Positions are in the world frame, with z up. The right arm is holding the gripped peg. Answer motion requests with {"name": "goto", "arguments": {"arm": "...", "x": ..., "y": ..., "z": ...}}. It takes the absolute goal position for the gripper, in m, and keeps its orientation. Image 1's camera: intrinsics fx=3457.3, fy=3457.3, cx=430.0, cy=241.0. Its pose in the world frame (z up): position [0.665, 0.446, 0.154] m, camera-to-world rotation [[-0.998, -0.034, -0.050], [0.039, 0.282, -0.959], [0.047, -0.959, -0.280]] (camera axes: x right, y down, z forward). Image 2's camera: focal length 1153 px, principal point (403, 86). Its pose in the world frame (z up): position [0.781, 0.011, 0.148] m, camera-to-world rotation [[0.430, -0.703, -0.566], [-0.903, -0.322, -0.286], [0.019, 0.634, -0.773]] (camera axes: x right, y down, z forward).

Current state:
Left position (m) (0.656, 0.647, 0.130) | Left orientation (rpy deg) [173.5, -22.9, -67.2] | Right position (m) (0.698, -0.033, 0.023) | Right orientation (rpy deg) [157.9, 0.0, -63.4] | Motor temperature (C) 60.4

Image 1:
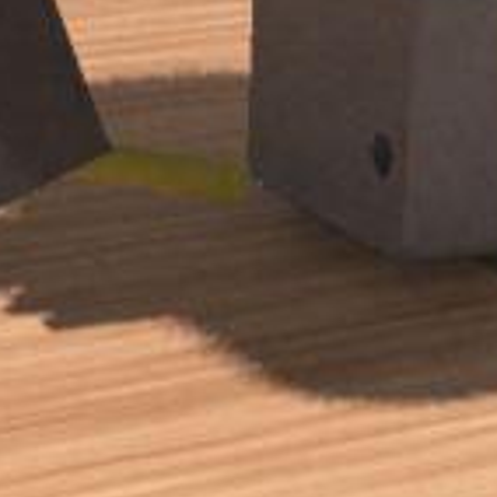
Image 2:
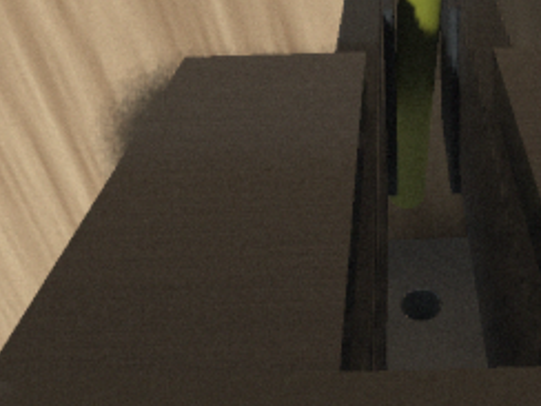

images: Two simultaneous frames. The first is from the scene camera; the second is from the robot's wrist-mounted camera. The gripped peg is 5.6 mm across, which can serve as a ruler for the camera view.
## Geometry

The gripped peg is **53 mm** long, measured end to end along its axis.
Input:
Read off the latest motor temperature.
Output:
60.4 C
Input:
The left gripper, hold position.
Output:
{"name": "goto", "arguments": {"arm": "left", "x": 0.656, "y": 0.647, "z": 0.130}}
